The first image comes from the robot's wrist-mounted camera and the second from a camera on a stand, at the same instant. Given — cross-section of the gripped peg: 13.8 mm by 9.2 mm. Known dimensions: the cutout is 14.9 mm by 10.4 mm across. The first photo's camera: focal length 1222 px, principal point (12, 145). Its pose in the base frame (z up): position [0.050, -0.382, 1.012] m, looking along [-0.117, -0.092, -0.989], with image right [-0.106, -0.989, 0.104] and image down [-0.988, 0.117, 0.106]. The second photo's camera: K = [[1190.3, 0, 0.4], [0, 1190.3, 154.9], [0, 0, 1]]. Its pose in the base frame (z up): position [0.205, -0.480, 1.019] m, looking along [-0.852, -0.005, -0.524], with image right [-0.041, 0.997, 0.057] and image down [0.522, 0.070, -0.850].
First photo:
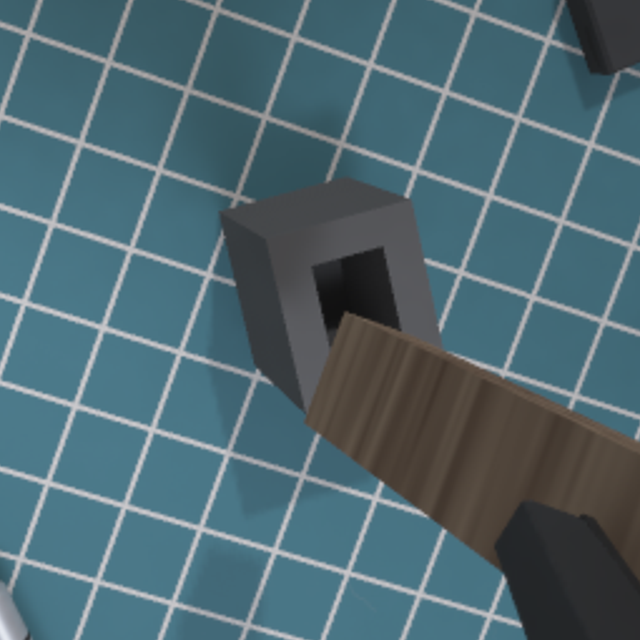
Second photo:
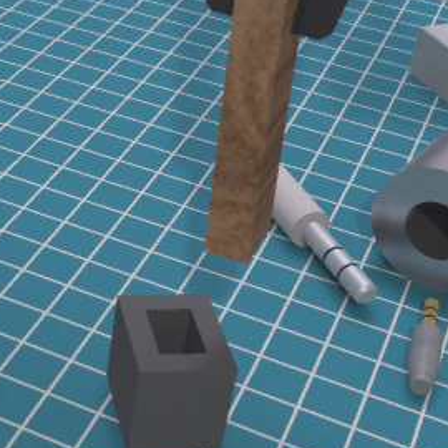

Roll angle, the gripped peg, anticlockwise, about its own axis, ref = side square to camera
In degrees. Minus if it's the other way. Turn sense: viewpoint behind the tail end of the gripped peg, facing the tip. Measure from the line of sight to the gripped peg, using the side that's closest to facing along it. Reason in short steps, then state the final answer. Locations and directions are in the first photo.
Across its tip, its midline runs from (338, 434) to (379, 324)
Square to the camera, that would run from (329, 430) to (388, 328)
So it's rolled about 11° anticlockwise
So: 11

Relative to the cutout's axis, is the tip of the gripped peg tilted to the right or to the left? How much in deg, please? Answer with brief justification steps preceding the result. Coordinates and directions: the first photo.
Tip at (359, 379)
30 mm back along its center line: (500, 463)
If it were straight, that would be at (483, 475)
The difference has a component of 15.9 px to the right
At about 10.33 px/mm, that's 15.9 / 10.33 = 1.5 mm
Its tail end leans asin(1.5 / 30) = 3° that way, so its tip points to the left
So: Left, 3°

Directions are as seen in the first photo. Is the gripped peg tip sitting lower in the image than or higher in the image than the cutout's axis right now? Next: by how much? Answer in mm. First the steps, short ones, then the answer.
Tip at (359, 379), cutout at (358, 307)
Gap along the axis ≈ 24.1 mm
Pushed straight in, it lands at (290, 327)
Its miss has a component of 17.5 px toward the bottom of the picture
Scale that way ≈ 7.18 px/mm
Offset = 17.5 / 7.18 = 2.4 mm
So: Lower, 2.4 mm

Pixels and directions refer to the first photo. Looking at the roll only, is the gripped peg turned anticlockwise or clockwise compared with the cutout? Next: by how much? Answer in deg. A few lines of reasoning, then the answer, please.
Across its tip, its midline runs from (338, 434) to (379, 324)
Matched to the cutout, that would run from (371, 434) to (346, 323)
So it's rolled about 35° clockwise
So: Clockwise, 35°

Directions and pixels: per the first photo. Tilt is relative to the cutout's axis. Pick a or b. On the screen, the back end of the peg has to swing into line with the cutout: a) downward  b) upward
a

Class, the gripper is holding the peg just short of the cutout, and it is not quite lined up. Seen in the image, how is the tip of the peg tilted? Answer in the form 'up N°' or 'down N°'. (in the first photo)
down 2°
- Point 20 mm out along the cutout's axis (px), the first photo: (422, 347)
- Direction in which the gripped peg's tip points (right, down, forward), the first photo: [-0.15, -0.07, 0.99]
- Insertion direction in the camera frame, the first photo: [-0.10, -0.11, 0.99]
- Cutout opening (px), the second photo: (175, 331)
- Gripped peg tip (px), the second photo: (237, 239)
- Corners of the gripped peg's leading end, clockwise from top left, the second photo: (227, 216), (269, 228), (247, 264), (204, 250)
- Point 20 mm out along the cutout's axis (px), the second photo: (188, 256)
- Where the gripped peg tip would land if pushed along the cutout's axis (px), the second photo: (219, 330)

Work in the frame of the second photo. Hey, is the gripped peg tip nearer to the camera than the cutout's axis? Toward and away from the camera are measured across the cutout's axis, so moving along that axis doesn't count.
No

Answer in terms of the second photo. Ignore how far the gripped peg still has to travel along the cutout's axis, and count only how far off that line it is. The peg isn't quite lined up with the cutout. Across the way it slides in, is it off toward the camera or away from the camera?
away
